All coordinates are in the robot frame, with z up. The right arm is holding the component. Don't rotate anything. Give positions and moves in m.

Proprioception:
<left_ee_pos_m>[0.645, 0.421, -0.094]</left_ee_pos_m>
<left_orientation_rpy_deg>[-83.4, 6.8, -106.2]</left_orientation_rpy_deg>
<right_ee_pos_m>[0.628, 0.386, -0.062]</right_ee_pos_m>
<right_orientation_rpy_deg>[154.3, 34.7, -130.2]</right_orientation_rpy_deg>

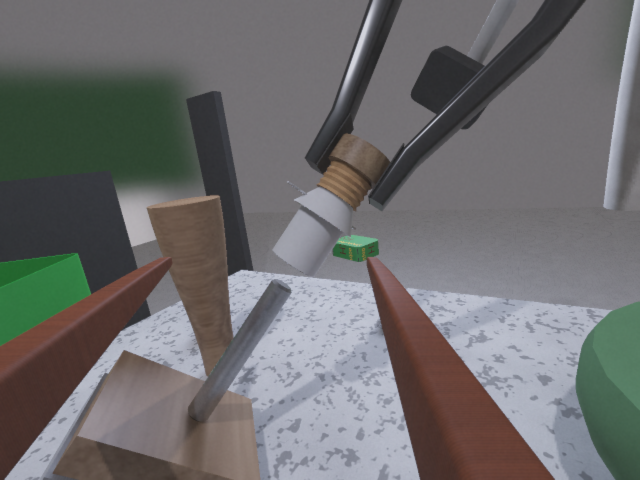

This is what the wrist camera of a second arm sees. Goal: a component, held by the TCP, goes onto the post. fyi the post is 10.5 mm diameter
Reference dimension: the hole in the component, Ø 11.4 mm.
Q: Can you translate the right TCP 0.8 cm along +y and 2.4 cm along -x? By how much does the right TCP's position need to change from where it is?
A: [-0.024, 0.008, 0.000]

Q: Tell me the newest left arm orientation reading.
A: [-83.4, 6.8, -106.2]
